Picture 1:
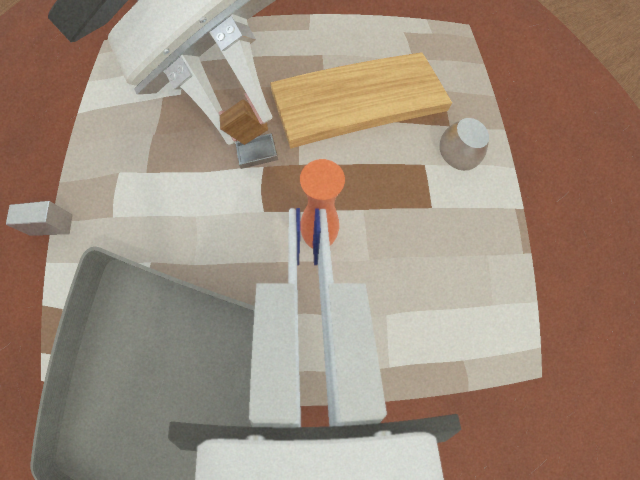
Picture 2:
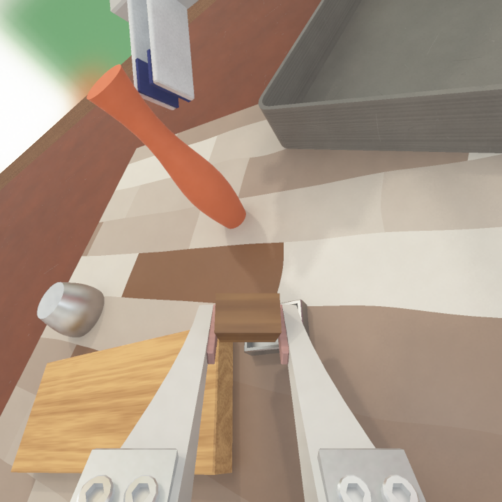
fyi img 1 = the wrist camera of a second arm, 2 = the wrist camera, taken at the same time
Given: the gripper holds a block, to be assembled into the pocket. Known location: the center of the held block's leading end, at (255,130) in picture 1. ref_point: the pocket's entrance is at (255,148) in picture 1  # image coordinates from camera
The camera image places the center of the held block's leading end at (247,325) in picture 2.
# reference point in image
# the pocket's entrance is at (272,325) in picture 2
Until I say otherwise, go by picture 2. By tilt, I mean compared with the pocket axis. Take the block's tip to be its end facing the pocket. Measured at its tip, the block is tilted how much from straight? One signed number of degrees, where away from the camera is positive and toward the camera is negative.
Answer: +29.8°

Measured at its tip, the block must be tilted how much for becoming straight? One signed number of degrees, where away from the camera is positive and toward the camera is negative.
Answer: -29.8°
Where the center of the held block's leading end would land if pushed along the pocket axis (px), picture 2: (266,336)
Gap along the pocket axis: 16.0 mm

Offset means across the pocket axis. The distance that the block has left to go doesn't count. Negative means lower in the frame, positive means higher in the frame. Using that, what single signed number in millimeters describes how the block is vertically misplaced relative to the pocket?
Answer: -5.0 mm

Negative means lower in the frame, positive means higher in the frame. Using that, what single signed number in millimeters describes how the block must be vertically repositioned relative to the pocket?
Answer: +5.0 mm
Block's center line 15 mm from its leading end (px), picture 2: (247,317)
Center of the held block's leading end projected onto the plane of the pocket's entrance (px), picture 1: (258,142)
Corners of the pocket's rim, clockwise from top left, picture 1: (237,142), (270,134), (274,154), (240,162)
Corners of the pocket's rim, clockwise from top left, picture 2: (247,312), (297,303), (300,341), (246,348)
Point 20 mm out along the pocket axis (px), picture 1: (251,133)
